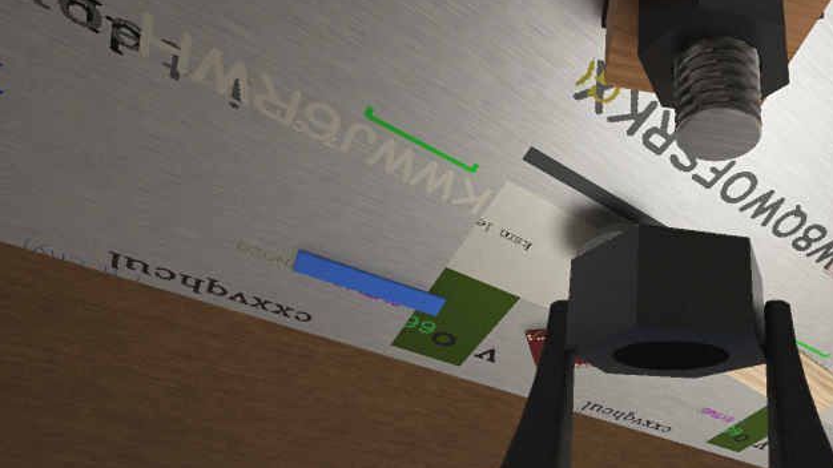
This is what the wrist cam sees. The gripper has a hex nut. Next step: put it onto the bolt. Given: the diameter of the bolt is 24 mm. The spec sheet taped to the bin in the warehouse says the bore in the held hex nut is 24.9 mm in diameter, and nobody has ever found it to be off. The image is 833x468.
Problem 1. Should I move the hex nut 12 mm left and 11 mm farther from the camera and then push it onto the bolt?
Not yet. That move goes the wrong way. Swing the hex nut's rear end 4.2 degrees farther from the camera, pivoting on its leading end. Shift the hex nut 12 mm right and 11 mm farther from the camera. Then push it straight on.
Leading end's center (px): (670, 269)
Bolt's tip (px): (718, 139)
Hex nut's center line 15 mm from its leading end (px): (670, 332)
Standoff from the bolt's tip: 41 mm
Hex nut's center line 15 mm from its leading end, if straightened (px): (670, 334)
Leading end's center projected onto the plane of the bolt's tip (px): (670, 113)
